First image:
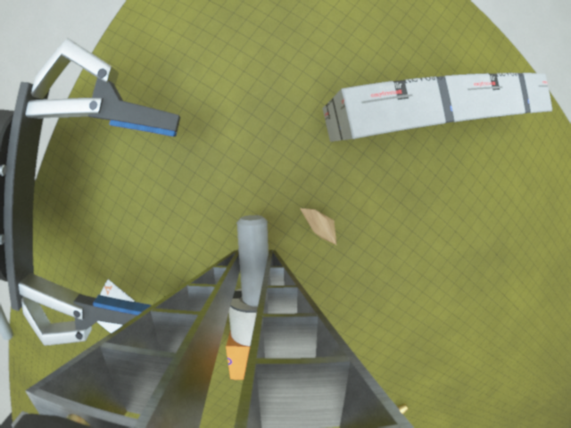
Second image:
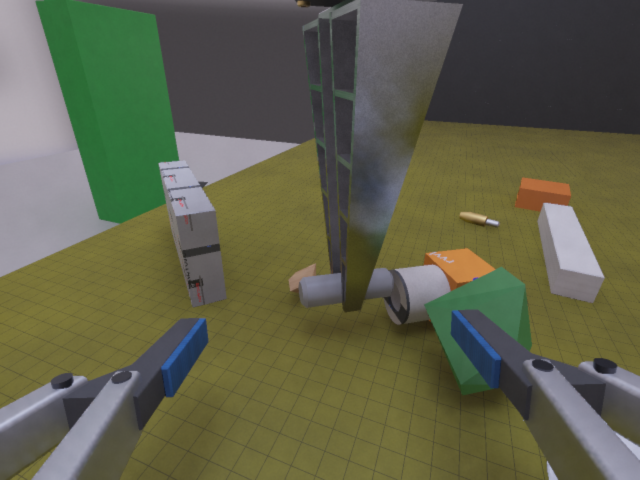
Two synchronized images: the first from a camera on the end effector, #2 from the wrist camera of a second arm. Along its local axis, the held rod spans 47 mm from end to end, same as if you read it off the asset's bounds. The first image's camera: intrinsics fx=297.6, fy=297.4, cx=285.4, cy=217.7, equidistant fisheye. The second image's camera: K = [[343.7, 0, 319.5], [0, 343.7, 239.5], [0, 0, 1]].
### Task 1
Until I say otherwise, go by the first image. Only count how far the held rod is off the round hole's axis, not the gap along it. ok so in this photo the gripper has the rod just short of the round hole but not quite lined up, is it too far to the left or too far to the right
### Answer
too far to the right
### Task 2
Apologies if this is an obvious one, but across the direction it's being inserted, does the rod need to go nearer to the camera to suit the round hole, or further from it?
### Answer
further
